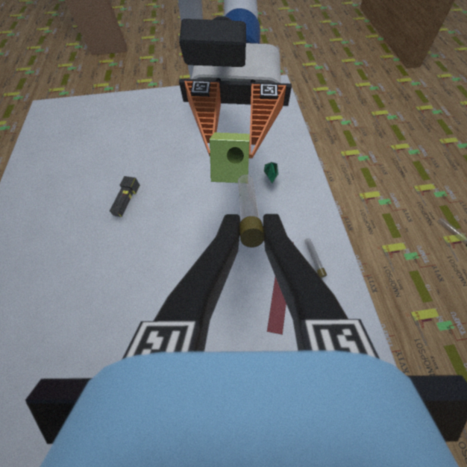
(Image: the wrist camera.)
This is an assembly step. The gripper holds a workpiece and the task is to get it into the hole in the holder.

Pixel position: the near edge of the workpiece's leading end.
(246, 174)
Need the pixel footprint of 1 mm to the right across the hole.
1.2
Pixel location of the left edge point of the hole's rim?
(226, 154)
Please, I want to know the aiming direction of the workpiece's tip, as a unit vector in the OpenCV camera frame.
[-0.07, -0.56, 0.82]
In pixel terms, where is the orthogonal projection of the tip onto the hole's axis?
(233, 163)
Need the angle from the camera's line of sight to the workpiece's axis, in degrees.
27
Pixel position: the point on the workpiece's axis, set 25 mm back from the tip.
(247, 197)
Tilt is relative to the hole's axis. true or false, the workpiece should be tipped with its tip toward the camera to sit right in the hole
false
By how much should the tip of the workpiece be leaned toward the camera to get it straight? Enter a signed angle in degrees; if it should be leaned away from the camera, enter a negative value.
-8°
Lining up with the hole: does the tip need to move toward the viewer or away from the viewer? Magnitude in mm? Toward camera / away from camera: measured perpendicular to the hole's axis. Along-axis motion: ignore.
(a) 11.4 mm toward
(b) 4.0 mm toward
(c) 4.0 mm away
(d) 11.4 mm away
a
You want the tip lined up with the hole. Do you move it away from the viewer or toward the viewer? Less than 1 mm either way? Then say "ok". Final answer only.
toward
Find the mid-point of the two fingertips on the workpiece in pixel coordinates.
(251, 222)
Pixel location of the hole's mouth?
(235, 155)
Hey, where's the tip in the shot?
(245, 180)
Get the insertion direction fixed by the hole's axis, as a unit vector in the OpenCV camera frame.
[0.00, -0.43, 0.90]
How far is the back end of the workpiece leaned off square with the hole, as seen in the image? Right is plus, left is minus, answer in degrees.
6°
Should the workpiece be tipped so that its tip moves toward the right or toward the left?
Its tip should move toward the right.
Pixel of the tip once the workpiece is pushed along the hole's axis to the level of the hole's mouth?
(246, 170)
